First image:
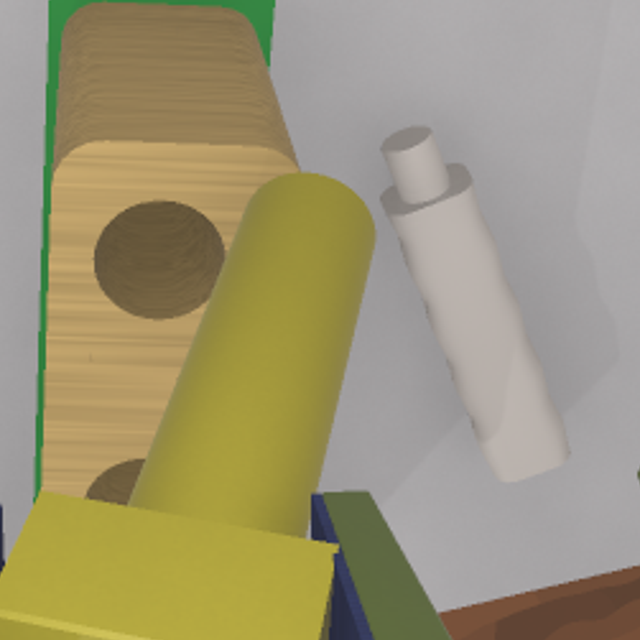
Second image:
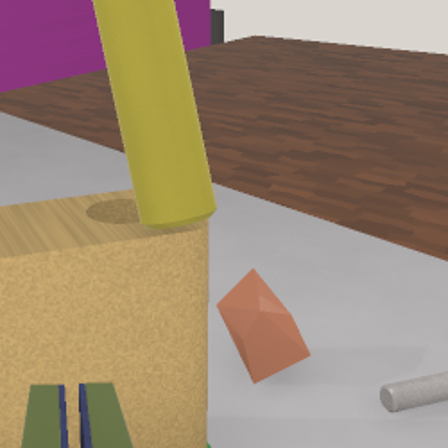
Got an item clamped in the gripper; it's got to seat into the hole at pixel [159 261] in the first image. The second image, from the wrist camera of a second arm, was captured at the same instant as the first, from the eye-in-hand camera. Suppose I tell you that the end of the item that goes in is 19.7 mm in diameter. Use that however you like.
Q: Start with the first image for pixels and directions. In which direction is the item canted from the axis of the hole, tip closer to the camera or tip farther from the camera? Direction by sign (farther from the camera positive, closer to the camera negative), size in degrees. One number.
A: -2

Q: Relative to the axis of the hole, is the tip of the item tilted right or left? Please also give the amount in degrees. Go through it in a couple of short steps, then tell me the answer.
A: Tip at [310, 226]
50 mm back along its center line: [245, 429]
If it were straight, that would be at [365, 404]
The difference has a component of 121.4 px left
At about 8.47 px/mm, that's 121.4 / 8.47 = 14.3 mm
Its back end leans asin(14.3 / 50) = 17° that way, so its tip points right
Answer: right, 17°

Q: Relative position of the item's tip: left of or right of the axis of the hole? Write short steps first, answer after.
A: Tip at [310, 226], hole at [159, 261]
Gap along the axis ≈ 3.3 mm
Pushed straight in, it lands at [307, 217]
Its miss has a component of 153.0 px right
Scale that way ≈ 6.67 px/mm
Offset = 153.0 / 6.67 = 22.9 mm
Answer: right

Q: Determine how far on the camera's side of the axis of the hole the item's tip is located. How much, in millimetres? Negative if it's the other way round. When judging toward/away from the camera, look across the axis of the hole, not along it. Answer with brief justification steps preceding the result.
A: The first image: tip at [310, 226], hole at [159, 261]
The second image: tip at [179, 221], hole at [121, 210]
Let g be the gap along the axis, d the offset away from the first image's camera, and s the offset to the right in the first image
s ≈ 23.0 mm
In the first image it looks -3.1 mm out along the axis: 0.44 g + 0.89 d - 0.1 s = -3.1
In the second image it looks -2.9 mm out along the axis: 0.94 g - 0.18 d - 0.28 s = -2.9
Solving: g = 3.3 mm, d = -2.5 mm
Answer: 2.5
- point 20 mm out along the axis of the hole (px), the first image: [165, 323]
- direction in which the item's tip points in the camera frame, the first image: [0.26, -0.45, 0.86]
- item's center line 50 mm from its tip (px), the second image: [138, 27]
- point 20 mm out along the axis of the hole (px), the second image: [120, 140]
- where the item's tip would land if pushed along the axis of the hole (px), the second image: [179, 233]

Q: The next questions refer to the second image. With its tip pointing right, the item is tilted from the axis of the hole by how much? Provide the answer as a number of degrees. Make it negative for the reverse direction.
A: 11

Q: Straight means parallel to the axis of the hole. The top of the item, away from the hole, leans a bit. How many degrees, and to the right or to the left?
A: 11° to the left
